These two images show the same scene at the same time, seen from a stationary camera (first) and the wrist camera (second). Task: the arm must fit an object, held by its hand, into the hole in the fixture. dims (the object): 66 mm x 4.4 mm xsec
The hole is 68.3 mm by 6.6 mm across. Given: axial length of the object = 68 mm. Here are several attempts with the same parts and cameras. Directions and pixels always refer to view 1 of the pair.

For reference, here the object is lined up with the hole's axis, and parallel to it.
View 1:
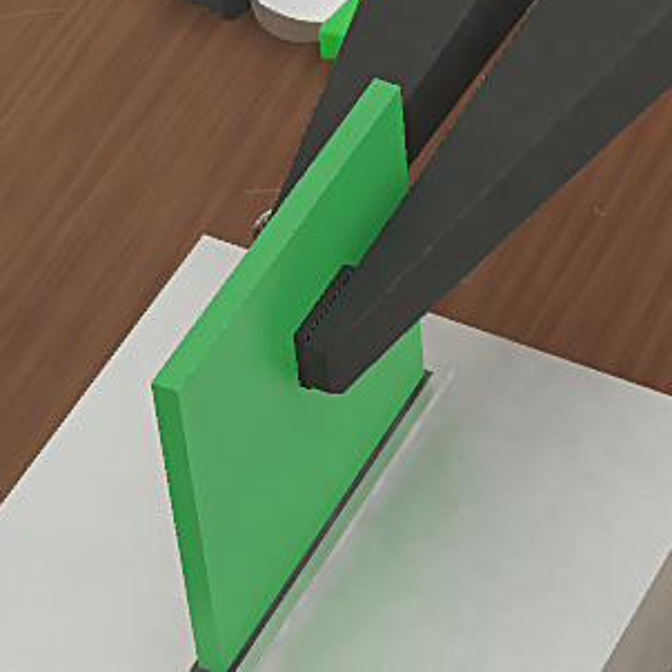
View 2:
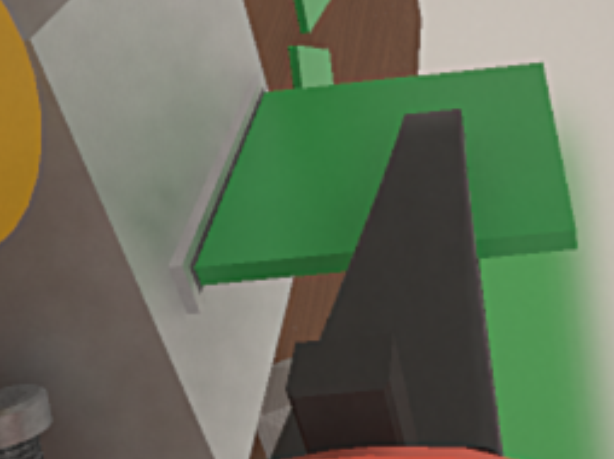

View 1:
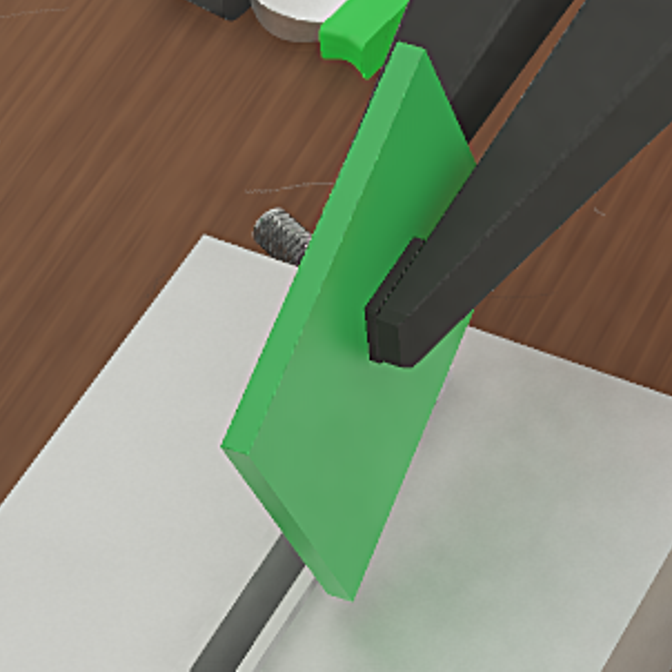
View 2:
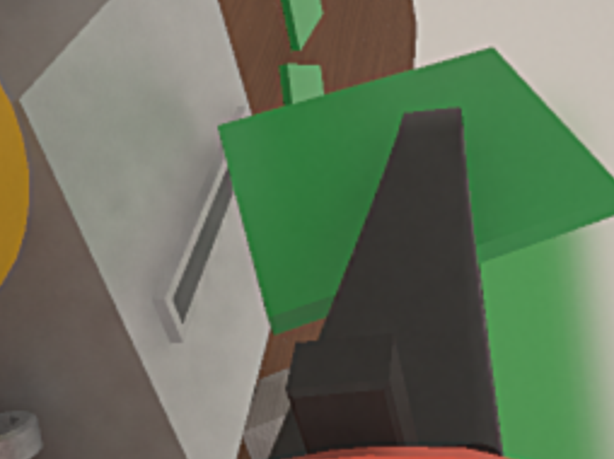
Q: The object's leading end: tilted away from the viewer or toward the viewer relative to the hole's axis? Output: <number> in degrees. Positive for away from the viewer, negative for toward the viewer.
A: +17
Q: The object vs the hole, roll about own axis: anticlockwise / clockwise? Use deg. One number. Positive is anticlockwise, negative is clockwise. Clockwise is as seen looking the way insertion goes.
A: +3
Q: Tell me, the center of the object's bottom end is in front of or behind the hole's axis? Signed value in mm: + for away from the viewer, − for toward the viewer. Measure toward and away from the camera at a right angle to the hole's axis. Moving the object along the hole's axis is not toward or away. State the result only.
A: +10.0
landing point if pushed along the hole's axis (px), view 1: (423, 453)
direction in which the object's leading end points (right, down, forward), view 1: [0.06, 0.43, 0.90]

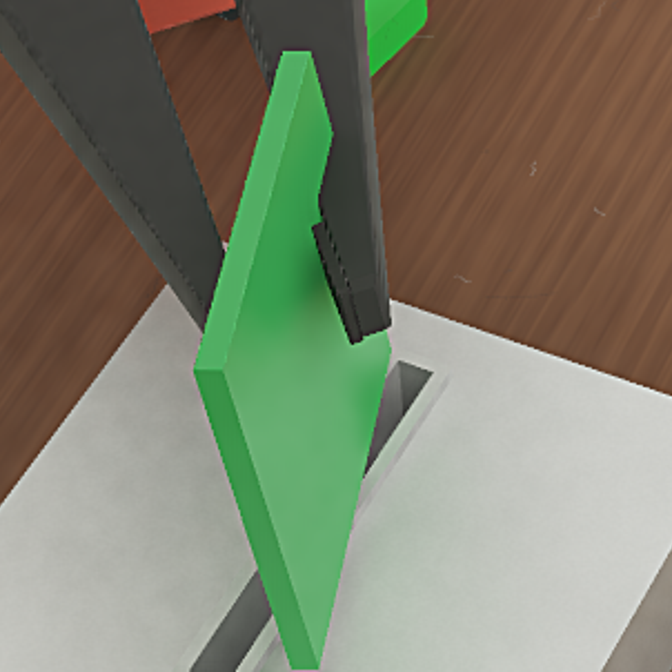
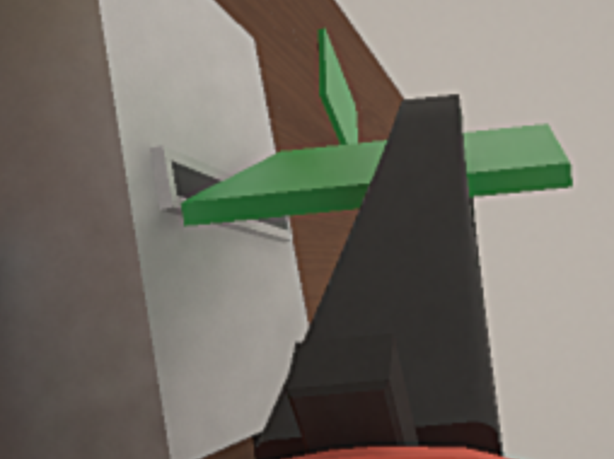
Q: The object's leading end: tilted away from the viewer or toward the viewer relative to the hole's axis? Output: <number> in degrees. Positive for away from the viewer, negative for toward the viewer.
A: -4
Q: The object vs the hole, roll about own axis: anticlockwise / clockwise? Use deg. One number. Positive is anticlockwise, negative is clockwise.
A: +19
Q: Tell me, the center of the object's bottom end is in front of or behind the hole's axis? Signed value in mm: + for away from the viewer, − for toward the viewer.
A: +0.4
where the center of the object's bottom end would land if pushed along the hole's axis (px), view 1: (344, 509)
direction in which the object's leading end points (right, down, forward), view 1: [0.07, 0.73, 0.68]

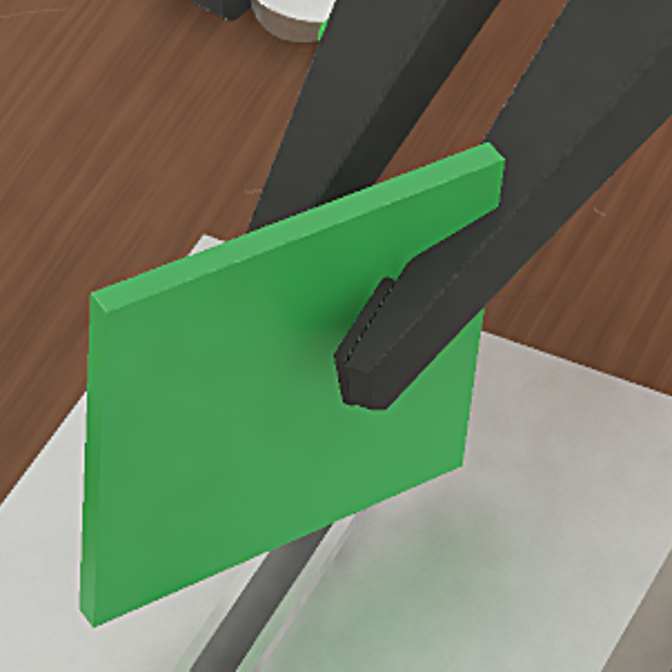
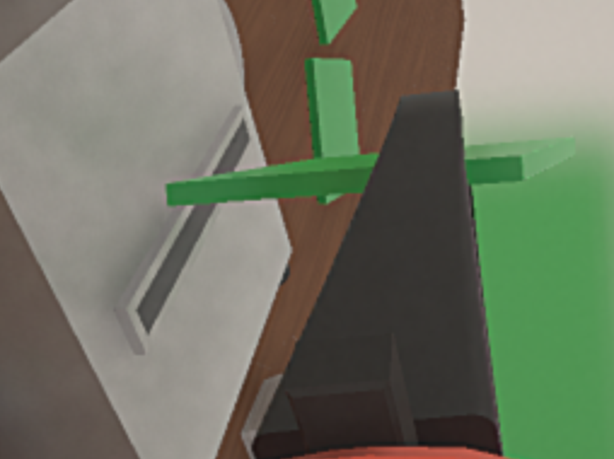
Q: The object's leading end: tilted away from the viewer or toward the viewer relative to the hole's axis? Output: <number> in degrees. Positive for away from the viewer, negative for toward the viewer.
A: -2
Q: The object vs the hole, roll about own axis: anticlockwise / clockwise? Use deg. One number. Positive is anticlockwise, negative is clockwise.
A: -30
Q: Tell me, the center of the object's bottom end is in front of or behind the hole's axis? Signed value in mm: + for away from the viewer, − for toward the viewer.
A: -9.3
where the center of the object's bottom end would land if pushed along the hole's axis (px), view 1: (281, 568)
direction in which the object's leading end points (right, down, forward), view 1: [-0.19, 0.74, 0.64]

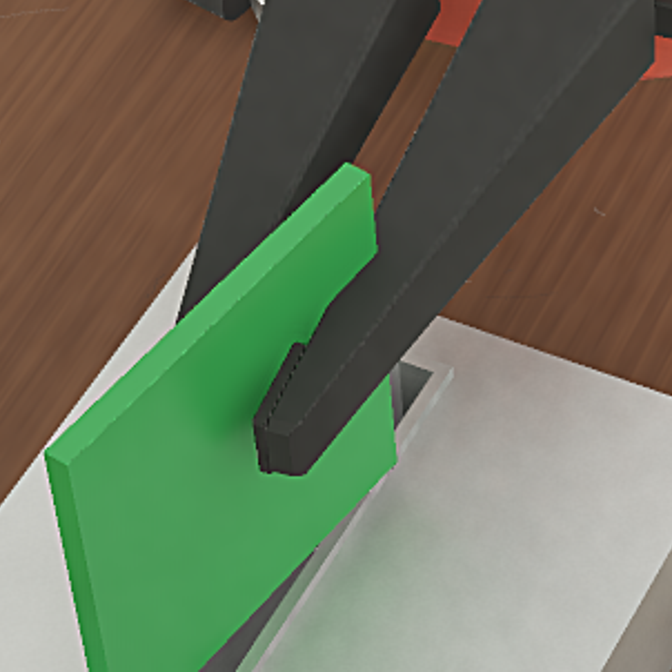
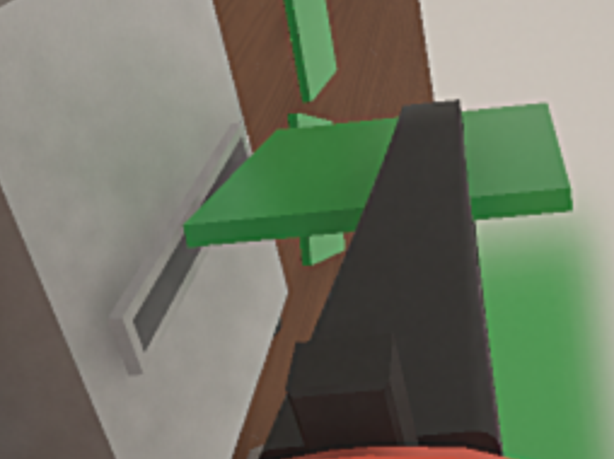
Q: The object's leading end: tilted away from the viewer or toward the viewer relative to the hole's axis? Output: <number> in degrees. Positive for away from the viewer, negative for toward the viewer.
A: 0
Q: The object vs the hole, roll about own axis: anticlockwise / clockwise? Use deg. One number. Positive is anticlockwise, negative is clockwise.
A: -10
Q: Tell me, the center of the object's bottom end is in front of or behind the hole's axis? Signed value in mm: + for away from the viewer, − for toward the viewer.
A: -15.5
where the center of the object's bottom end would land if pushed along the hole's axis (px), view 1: (256, 604)
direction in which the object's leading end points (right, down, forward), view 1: [-0.06, 0.70, 0.71]

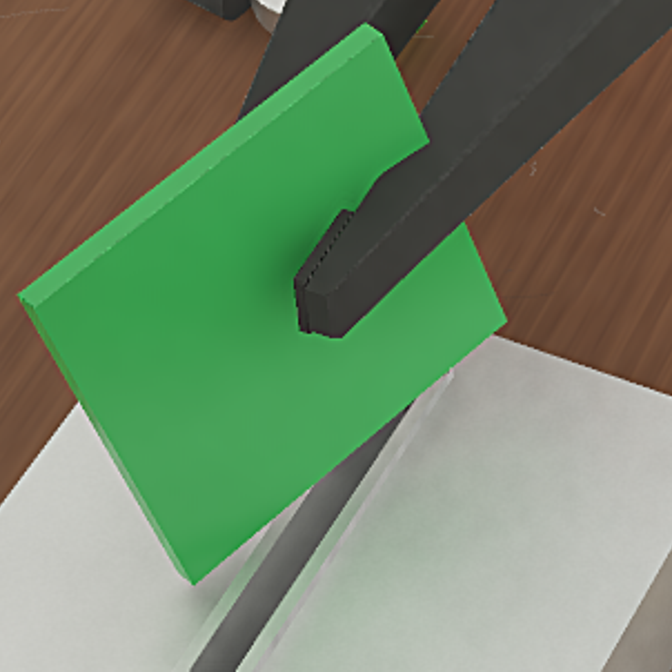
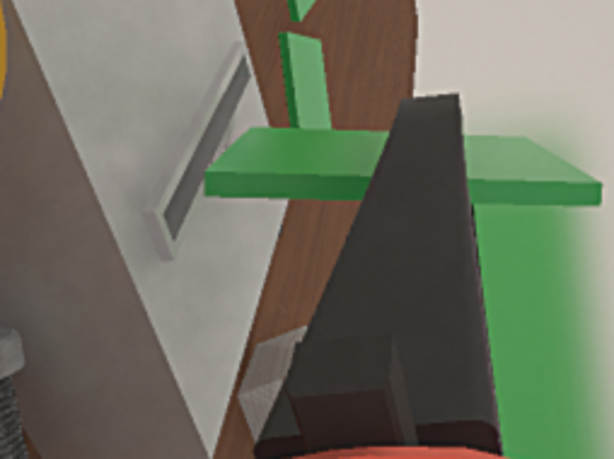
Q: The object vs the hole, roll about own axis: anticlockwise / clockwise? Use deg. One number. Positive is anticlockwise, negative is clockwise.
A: -23
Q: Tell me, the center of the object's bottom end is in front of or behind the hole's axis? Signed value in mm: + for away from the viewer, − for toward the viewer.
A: +8.6
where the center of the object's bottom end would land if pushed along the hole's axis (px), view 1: (349, 468)
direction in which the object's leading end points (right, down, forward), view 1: [0.18, 0.68, 0.71]
